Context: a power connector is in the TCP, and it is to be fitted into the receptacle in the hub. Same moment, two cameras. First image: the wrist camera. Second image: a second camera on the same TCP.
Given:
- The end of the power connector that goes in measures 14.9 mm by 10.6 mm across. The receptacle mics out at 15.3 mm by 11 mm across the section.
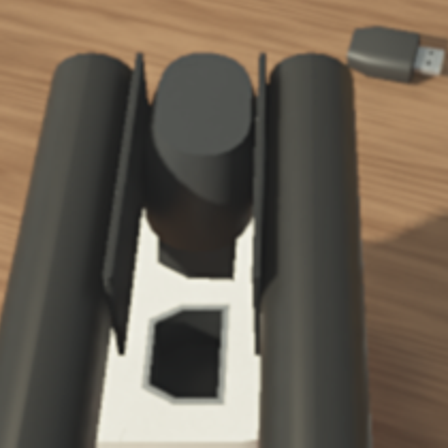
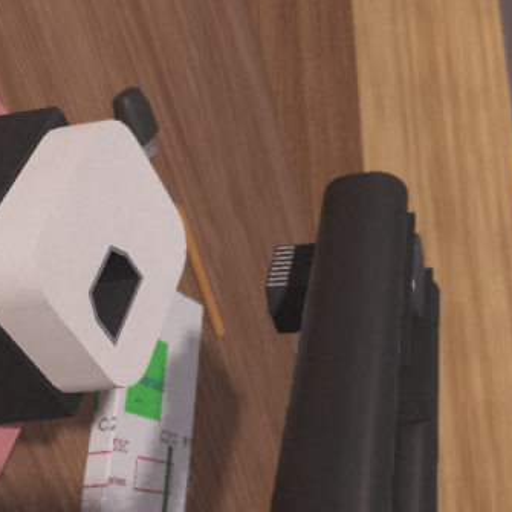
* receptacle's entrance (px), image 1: (186, 353)
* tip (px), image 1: (198, 233)
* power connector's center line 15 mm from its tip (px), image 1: (201, 165)
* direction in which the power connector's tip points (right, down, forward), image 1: [-0.08, 0.76, 0.65]
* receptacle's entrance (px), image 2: (115, 289)
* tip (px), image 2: (276, 284)
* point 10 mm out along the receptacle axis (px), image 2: (162, 284)
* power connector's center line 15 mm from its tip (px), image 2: (353, 279)
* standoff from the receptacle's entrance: 3.19 cm
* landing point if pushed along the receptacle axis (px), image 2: (123, 303)
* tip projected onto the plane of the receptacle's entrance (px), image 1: (209, 354)

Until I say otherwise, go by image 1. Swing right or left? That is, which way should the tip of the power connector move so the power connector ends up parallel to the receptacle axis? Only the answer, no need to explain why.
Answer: right

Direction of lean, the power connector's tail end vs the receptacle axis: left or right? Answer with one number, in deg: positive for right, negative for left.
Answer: +5

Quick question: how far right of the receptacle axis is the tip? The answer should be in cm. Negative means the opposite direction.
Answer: +0.37

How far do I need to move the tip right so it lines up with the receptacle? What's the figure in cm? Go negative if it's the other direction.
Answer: -0.37

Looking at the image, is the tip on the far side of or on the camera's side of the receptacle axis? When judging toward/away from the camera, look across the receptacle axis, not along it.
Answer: camera's side

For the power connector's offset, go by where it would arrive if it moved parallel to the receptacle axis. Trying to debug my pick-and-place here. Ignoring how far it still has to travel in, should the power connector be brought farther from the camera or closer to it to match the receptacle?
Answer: Farther

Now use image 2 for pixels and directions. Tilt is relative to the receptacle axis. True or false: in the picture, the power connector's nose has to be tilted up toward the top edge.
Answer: False

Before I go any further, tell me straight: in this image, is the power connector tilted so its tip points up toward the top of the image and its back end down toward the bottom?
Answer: Yes

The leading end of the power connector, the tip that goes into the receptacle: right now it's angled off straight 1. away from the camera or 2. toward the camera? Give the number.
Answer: 2

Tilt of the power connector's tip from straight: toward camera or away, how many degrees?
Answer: Toward, 4°

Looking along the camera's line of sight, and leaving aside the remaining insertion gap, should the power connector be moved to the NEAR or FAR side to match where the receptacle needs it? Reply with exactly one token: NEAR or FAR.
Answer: NEAR

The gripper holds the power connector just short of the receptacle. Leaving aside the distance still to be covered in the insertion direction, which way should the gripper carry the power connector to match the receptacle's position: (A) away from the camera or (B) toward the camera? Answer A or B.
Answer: B
